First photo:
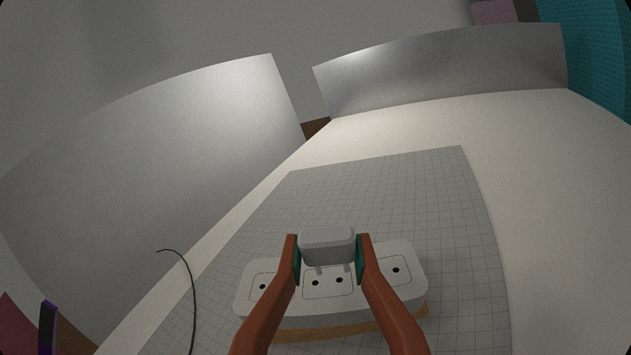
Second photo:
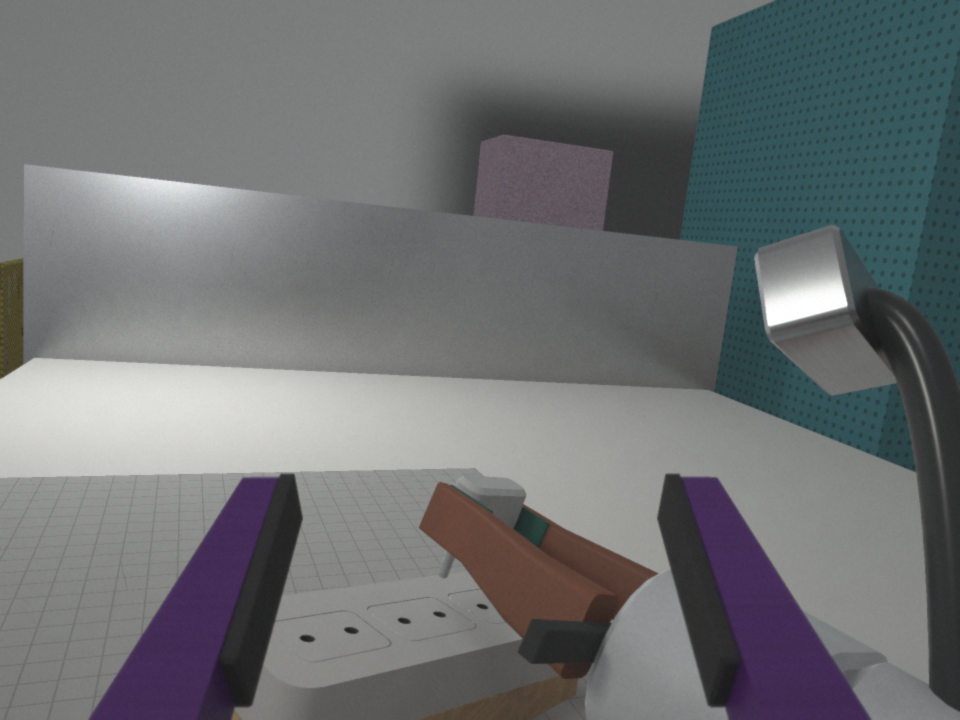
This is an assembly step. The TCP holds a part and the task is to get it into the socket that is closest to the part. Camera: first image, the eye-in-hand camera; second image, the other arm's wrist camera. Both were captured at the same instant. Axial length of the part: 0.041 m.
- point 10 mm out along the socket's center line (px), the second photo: x=427, y=594
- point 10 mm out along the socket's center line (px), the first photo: x=325, y=273
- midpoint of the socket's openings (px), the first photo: x=327, y=281
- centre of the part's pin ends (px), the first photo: x=333, y=271
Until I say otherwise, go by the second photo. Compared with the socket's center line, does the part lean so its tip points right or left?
left
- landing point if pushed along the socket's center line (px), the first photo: x=337, y=288
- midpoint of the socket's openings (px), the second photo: x=422, y=617
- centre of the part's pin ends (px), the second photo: x=459, y=574
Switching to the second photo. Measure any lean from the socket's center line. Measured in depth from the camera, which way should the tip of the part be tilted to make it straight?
Toward the camera
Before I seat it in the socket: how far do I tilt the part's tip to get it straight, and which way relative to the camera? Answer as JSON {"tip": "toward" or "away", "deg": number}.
{"tip": "toward", "deg": 5}
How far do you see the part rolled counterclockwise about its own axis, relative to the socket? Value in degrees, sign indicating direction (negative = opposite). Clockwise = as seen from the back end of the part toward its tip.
-1
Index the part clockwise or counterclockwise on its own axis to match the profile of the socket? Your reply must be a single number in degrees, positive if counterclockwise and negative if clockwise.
+1
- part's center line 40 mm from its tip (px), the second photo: x=493, y=485
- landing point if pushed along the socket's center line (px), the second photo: x=448, y=623
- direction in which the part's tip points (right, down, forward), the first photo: [0.16, 0.81, 0.56]
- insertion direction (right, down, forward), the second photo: [-0.21, 0.98, 0.06]
